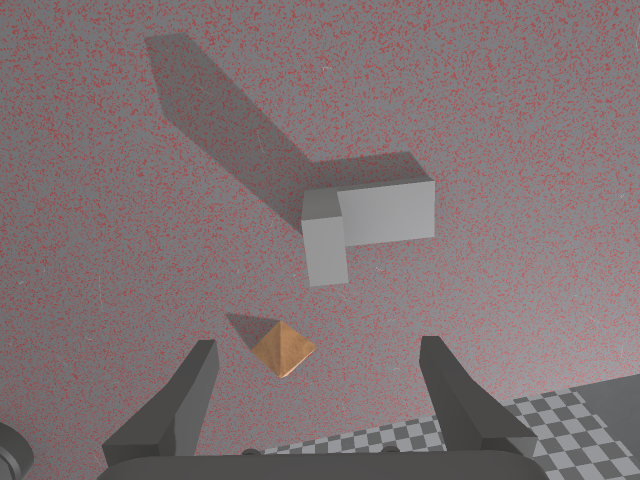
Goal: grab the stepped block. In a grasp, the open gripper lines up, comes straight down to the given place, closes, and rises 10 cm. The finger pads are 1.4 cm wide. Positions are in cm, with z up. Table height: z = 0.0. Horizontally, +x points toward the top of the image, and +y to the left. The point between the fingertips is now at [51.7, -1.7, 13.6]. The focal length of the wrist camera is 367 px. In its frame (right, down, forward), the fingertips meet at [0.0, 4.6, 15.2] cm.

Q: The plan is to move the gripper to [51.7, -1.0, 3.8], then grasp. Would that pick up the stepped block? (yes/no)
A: yes

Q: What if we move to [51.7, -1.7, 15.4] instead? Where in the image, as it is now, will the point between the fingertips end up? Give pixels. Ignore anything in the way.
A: [319, 382]

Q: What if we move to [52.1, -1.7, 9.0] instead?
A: [318, 287]
